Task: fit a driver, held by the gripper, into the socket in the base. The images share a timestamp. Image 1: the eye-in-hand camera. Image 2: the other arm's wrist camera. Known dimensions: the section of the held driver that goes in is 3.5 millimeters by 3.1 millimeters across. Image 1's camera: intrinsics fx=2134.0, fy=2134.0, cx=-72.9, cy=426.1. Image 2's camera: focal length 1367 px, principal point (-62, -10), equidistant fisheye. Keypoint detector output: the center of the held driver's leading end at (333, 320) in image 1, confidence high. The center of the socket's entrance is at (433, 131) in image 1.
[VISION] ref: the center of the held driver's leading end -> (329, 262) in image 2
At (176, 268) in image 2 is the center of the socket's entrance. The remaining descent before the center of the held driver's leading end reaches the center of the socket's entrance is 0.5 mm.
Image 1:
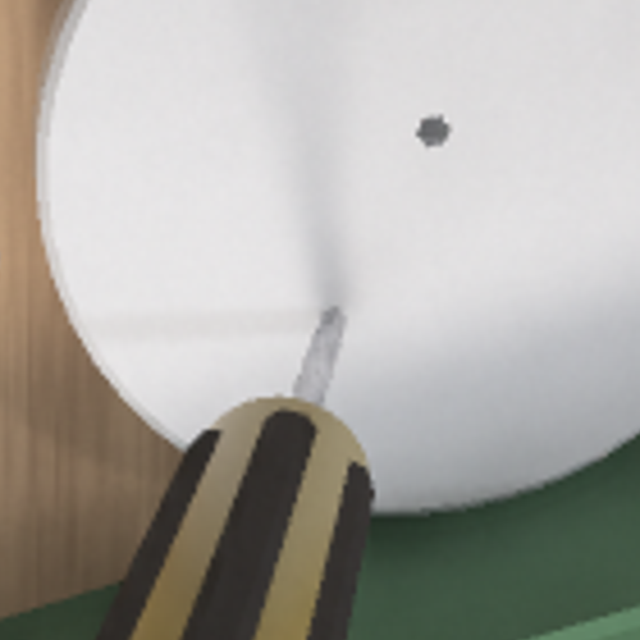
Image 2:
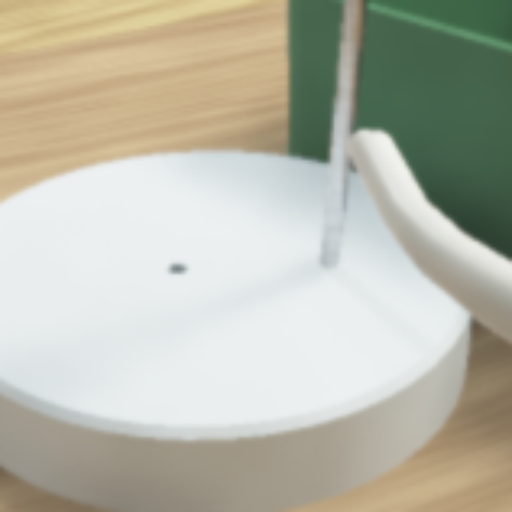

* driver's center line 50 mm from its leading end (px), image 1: (293, 441)
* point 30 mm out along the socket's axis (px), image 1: (488, 194)
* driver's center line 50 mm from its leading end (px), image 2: (355, 12)
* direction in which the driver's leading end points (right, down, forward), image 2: [0.09, 0.84, 0.53]
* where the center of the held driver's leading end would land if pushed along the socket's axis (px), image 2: (328, 265)
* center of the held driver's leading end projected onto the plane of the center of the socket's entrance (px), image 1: (332, 319)

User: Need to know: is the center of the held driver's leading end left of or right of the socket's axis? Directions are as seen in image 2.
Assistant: right

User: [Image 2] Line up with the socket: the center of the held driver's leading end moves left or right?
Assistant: left

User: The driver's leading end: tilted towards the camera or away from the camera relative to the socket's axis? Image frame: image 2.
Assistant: away

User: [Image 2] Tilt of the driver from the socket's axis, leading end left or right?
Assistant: left

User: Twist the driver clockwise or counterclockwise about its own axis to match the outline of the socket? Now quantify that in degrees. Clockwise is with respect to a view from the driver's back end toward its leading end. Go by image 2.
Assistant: Hard to tell from this view: somewhere between 27 degrees clockwise and 11 degrees counterclockwise. A closer look or another angle would help.
